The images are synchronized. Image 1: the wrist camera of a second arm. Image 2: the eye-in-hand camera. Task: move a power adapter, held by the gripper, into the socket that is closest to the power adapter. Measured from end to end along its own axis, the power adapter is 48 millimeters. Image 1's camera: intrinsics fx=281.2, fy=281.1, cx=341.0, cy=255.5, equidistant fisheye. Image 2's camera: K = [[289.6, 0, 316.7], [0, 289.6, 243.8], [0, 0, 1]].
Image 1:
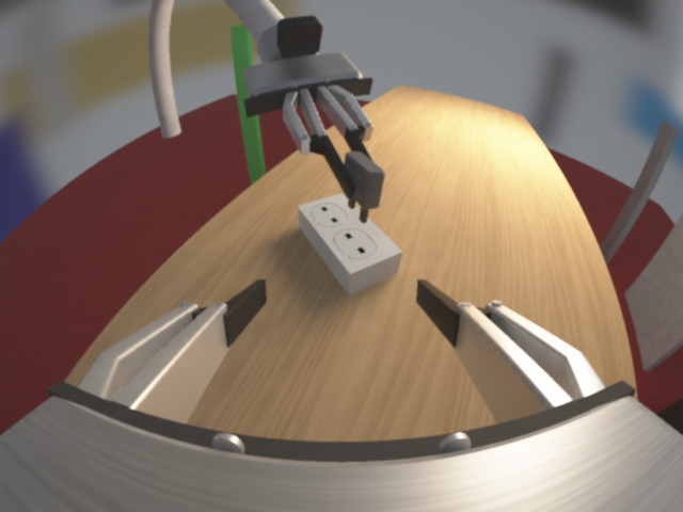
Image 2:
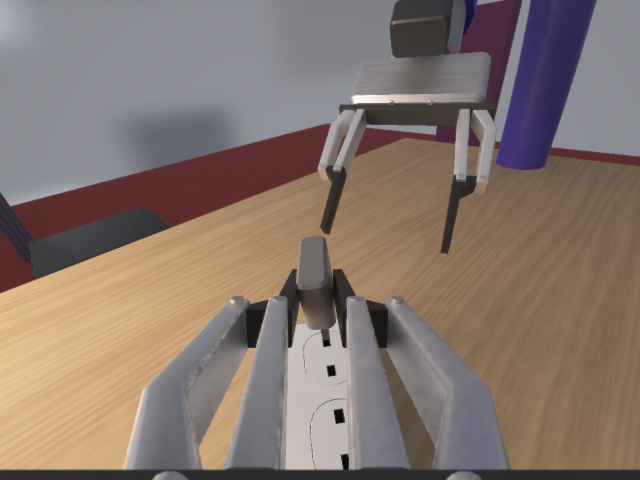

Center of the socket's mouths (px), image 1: (354, 243)
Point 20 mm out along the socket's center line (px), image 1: (355, 225)
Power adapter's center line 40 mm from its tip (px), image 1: (363, 170)
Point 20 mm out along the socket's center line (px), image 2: (327, 335)
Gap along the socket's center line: 32 mm
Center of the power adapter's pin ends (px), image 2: (325, 320)
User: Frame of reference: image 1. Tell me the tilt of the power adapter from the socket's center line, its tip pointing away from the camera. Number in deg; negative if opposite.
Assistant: -4
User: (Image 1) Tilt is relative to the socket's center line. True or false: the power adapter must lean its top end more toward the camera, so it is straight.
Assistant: True
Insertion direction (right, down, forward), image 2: [0.07, 0.84, 0.53]
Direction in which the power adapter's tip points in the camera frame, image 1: [-0.09, 0.75, 0.66]
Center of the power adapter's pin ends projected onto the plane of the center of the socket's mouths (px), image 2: (328, 355)
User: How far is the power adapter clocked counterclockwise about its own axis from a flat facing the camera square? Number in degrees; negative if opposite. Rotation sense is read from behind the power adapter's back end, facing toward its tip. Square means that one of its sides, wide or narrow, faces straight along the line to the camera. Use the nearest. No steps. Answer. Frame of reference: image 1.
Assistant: +30
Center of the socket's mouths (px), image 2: (328, 355)
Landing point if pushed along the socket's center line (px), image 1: (354, 243)
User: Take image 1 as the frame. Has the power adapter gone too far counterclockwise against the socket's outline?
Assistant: No
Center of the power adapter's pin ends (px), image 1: (356, 214)
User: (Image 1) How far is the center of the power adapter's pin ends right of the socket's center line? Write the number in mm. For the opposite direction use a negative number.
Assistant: 0
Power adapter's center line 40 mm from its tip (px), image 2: (314, 269)
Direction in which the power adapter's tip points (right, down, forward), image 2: [0.17, 0.82, 0.55]
